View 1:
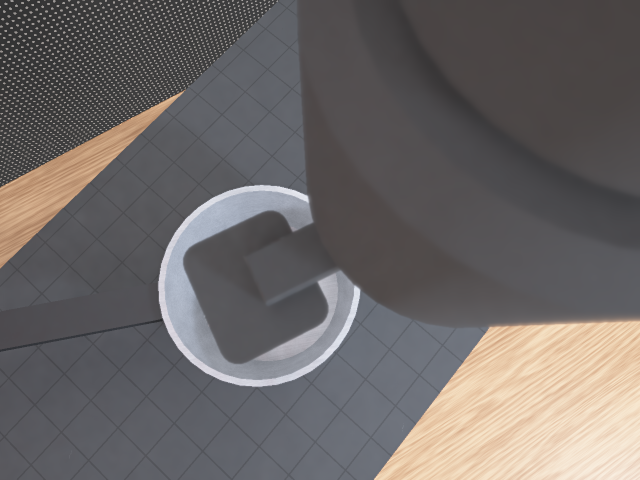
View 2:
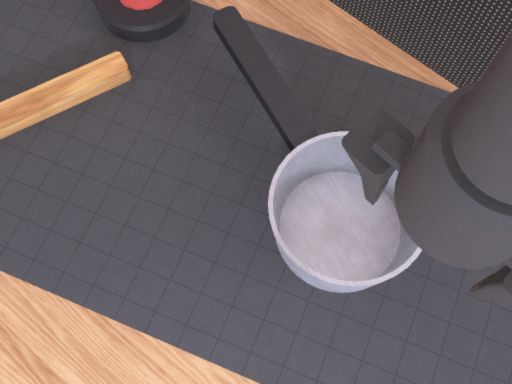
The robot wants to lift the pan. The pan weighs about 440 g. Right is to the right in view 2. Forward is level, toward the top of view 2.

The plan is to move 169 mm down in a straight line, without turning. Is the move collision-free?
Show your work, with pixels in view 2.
Path of the gripper's tip: [421, 244] to [365, 302]
Height above the table: 157 mm to -12 mm
After 154 mm, a finger hits the pan at [334, 270].
Answer: No.
